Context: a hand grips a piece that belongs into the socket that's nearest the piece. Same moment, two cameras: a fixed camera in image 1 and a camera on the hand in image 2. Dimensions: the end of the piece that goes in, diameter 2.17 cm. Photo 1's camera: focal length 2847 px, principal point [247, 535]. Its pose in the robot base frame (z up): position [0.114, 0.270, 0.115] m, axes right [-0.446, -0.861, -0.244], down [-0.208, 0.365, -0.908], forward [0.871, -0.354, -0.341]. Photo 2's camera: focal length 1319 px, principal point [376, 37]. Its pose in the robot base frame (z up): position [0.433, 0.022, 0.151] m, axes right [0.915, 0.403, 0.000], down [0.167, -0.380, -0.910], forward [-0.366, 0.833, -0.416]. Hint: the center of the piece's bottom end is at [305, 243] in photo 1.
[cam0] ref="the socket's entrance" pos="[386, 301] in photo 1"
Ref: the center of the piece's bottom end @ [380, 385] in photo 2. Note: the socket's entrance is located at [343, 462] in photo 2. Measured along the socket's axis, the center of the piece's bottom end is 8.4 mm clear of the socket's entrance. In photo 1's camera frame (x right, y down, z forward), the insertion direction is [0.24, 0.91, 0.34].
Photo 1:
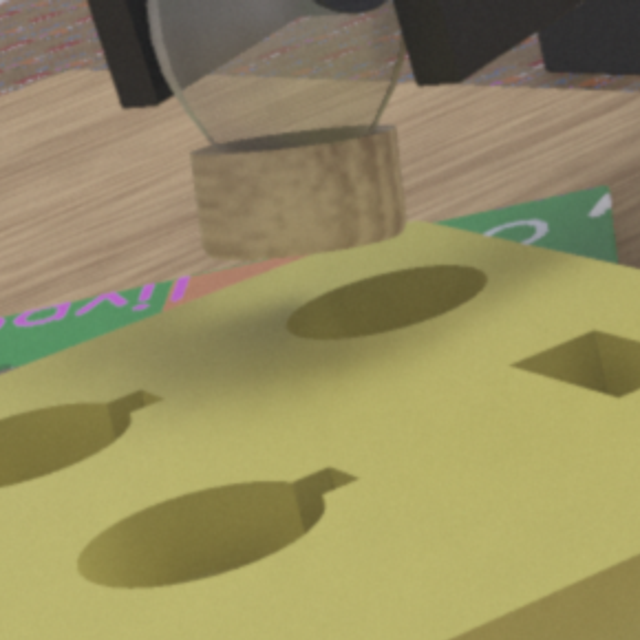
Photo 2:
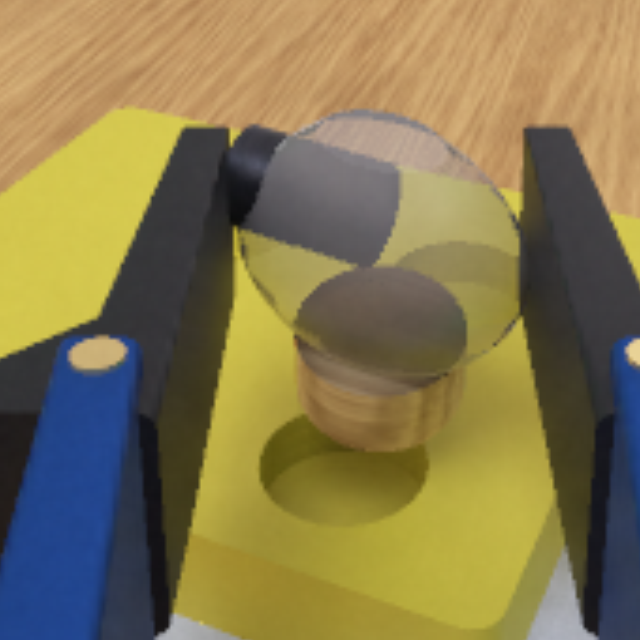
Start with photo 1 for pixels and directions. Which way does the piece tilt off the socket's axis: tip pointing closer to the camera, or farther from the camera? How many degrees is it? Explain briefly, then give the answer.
If it were straight, the piece would be seen about 75° from end-on
It's seen about 83° from end-on
Its back end leans 83 - 75 = 8° farther from the camera, so its tip points closer to the camera
=> Closer, 8°
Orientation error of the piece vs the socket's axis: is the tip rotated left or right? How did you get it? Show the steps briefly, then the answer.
Tip at [305, 243]
20 mm back along its center line: [281, 52]
If it were straight, that would be at [259, 59]
The difference has a component of 23.4 px right
At about 9.71 px/mm, that's 23.4 / 9.71 = 2.4 mm
Its back end leans asin(2.4 / 20) = 7° that way, so its tip points left
=> Left
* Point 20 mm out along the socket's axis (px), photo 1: [342, 121]
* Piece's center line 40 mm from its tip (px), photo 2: [381, 149]
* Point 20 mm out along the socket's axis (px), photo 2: [342, 336]
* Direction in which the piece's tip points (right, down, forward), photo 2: [0.00, 0.82, 0.58]
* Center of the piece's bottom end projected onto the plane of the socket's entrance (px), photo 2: [380, 436]
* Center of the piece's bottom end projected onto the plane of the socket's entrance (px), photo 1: [324, 318]
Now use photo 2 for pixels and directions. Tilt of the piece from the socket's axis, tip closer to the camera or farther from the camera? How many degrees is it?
Farther, 11°
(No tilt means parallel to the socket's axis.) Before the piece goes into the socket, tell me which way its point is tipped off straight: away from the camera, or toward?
Away
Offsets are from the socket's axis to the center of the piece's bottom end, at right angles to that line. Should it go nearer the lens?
Yes
